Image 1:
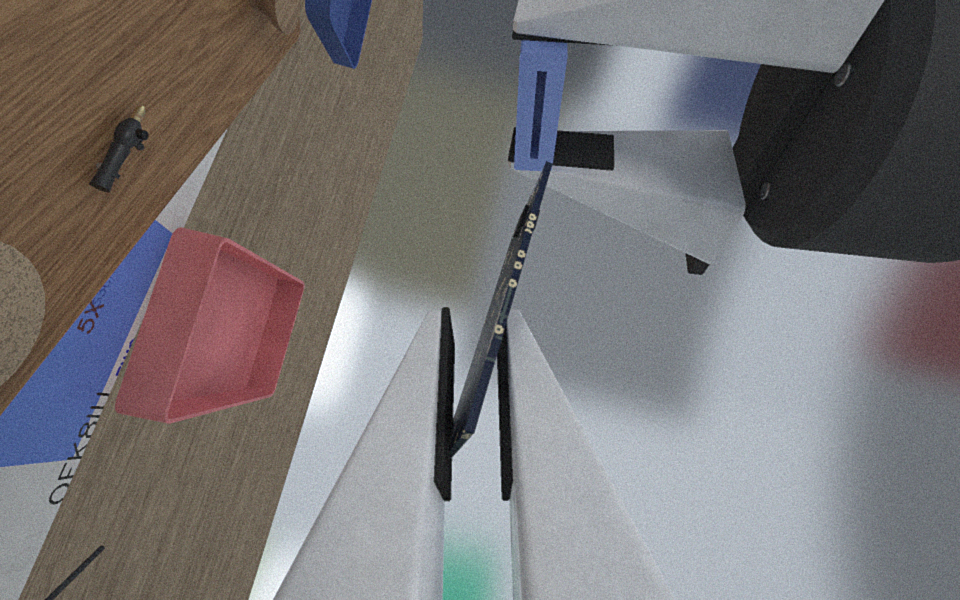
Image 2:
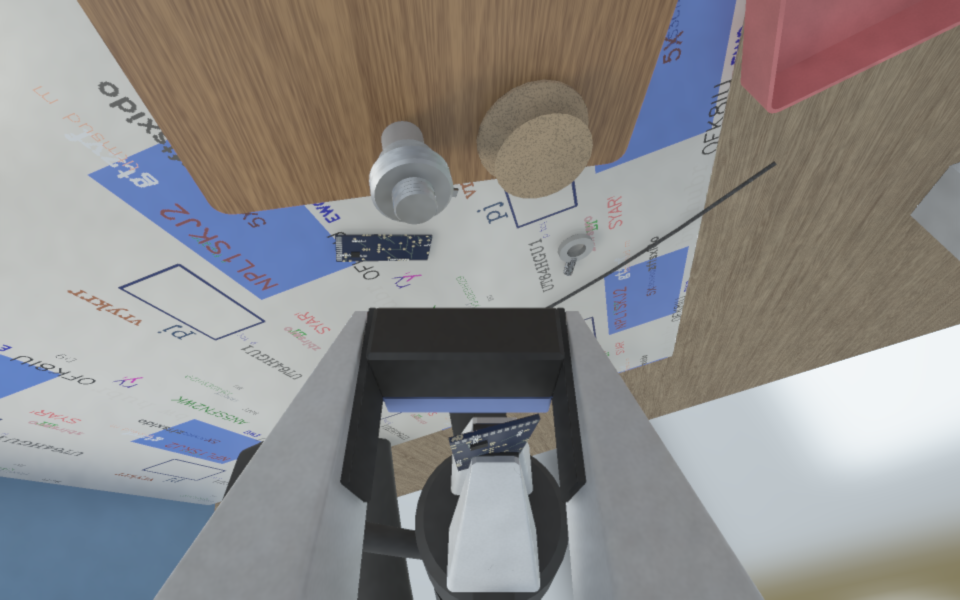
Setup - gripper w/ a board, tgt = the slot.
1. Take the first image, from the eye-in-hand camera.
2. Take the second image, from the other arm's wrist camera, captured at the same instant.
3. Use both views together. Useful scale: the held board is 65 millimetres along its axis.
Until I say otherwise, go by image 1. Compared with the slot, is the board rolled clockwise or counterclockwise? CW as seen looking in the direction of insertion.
clockwise
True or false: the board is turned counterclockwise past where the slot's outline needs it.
False
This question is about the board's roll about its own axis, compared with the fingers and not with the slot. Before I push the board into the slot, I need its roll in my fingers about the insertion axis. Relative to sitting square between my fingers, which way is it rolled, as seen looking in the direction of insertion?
Clockwise
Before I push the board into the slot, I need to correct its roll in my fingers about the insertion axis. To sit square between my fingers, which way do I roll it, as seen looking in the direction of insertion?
Counterclockwise
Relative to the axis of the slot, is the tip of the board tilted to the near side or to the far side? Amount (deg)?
far side, 1°
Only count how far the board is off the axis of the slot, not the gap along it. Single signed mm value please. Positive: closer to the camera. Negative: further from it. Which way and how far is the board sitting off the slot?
-6.6
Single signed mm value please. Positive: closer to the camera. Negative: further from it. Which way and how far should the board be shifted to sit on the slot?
6.6
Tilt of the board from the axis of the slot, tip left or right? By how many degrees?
right, 10°
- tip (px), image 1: (531, 199)
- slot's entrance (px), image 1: (537, 118)
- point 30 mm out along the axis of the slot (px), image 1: (533, 195)
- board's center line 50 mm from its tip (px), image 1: (477, 374)
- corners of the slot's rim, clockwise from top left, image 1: (537, 71), (547, 71), (537, 158), (529, 158)
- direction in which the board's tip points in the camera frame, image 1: [0.27, -0.80, 0.54]
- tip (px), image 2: (494, 427)
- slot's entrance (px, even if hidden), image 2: (468, 388)
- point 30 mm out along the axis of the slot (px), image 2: (470, 436)
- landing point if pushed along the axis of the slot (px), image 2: (497, 387)
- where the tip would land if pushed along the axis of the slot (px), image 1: (534, 139)
